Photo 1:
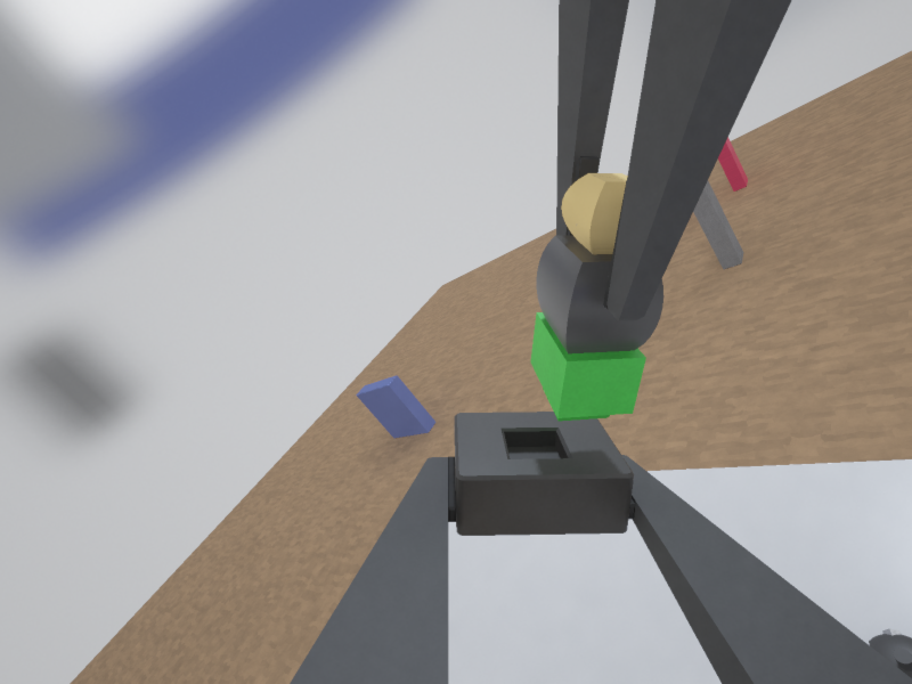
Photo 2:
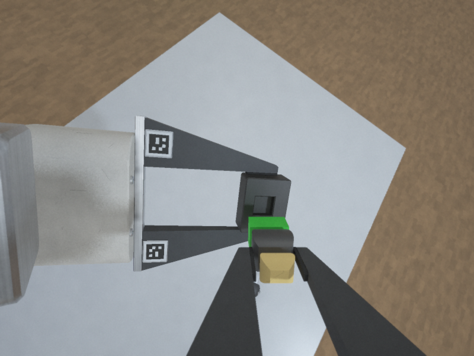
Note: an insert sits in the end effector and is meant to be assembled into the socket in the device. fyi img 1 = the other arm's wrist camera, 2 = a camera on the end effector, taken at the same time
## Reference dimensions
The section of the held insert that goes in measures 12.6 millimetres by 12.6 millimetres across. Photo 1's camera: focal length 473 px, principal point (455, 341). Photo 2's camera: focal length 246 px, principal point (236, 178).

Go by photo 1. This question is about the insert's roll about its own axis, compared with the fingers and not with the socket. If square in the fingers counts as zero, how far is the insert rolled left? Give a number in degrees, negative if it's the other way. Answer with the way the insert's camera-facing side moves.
0
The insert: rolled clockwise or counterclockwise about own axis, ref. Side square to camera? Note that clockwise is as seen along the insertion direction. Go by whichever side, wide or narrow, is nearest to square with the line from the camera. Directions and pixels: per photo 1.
counterclockwise
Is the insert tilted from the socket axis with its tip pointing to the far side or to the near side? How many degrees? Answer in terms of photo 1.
11 degrees to the far side
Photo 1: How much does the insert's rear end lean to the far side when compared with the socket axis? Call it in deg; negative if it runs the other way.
-11
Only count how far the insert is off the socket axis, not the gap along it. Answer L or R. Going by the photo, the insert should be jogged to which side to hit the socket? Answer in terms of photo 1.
L
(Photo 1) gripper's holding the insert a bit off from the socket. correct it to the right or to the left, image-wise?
to the left
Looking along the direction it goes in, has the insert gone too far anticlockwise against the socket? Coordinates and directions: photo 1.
Yes
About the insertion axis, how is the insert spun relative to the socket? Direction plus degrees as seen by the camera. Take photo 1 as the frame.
CCW 6°
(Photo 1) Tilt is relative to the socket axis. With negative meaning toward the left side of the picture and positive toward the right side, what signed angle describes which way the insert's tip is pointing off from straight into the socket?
-4°
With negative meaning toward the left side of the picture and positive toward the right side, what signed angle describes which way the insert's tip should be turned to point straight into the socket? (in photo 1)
+4°
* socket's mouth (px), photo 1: (534, 442)
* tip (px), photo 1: (574, 404)
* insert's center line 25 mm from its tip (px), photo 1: (590, 313)
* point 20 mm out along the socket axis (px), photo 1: (538, 370)
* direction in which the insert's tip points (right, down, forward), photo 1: [-0.02, 0.87, 0.49]
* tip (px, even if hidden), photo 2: (264, 225)
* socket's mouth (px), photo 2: (264, 206)
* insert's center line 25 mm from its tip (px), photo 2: (270, 244)
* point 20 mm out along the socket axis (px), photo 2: (274, 218)
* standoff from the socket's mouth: 11.6 mm
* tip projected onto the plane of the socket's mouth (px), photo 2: (259, 218)
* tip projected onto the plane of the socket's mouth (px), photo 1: (571, 445)
